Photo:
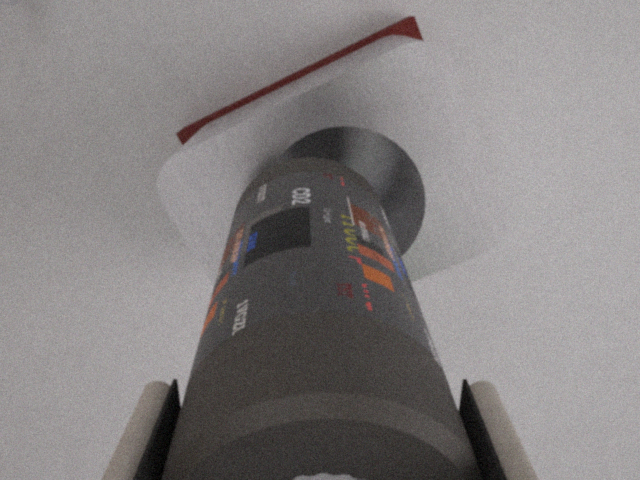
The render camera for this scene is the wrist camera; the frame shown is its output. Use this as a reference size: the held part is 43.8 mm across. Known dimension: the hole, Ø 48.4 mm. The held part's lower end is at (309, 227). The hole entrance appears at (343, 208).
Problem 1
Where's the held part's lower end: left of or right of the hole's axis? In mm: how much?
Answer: Left, 10.2 mm

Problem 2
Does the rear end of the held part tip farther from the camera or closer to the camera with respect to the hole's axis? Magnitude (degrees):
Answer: Farther, 3.3 degrees

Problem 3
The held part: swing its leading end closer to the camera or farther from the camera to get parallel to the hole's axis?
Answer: Farther

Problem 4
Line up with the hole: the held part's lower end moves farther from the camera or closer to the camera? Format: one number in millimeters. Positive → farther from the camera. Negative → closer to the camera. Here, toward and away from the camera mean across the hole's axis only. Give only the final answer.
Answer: -3.8

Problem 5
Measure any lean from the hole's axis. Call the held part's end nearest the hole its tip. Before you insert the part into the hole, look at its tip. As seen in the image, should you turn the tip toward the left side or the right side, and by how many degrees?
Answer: The right side, 2.0 degrees
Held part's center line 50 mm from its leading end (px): (314, 332)
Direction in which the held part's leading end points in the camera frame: [-0.04, -0.45, 0.89]
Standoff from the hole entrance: 5.4 mm
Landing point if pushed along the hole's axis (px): (309, 221)
